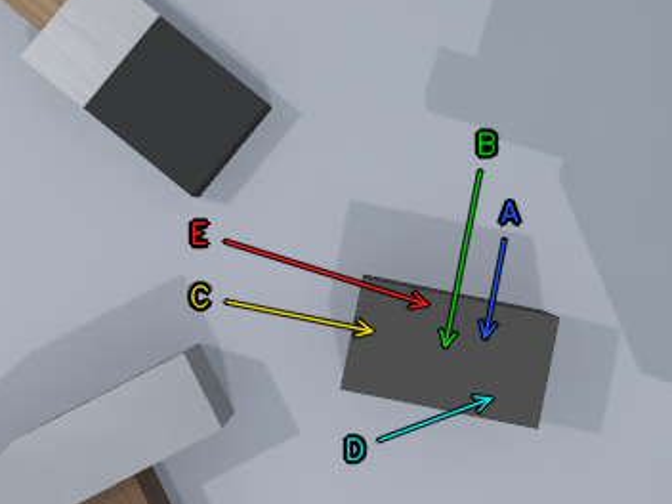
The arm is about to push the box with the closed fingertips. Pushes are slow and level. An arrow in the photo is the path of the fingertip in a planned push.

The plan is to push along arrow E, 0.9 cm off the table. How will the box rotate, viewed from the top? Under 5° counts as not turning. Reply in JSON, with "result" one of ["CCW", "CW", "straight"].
{"result": "CW"}

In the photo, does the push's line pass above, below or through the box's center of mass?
Above it

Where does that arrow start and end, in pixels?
From [225, 241] to [426, 304]
